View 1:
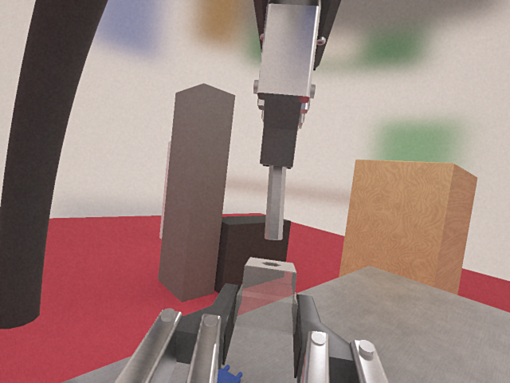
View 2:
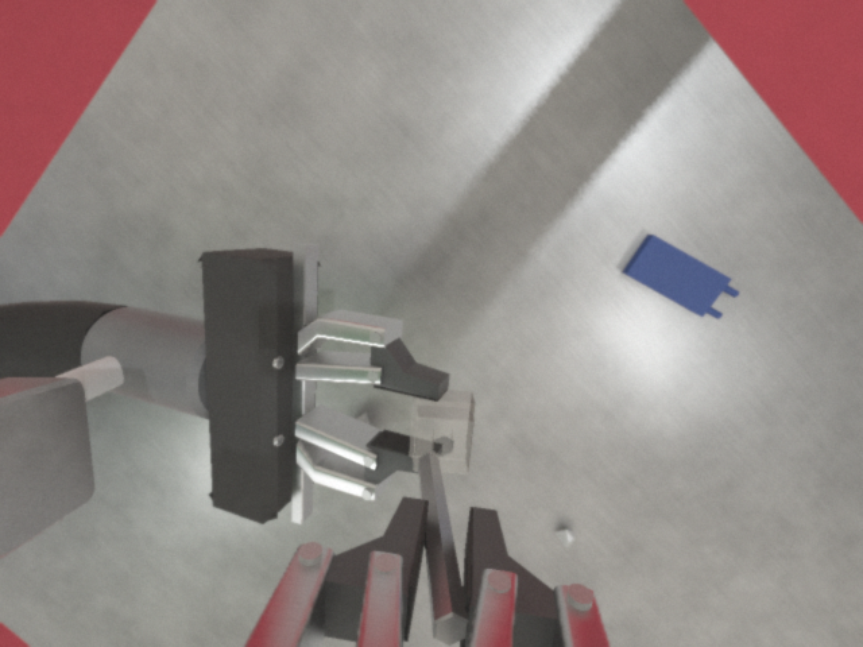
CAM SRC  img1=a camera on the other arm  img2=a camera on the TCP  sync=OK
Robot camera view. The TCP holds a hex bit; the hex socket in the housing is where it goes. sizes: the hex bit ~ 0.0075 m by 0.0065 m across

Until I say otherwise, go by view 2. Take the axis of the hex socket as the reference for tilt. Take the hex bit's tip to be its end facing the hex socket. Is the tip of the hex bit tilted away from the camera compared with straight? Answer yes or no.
yes

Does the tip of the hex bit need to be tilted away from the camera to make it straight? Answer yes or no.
no

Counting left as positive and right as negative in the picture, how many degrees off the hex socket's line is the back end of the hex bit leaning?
-3°

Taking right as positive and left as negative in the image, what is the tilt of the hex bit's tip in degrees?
-3°

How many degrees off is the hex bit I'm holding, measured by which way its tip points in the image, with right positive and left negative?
-3°

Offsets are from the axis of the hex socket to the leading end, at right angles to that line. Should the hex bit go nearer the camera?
No

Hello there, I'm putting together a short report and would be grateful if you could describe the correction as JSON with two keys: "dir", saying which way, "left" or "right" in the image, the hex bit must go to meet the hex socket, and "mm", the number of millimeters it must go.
{"dir": "right", "mm": 5.5}

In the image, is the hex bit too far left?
Yes

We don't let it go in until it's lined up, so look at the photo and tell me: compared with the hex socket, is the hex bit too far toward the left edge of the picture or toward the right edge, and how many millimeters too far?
Toward the left edge, 5.5 mm
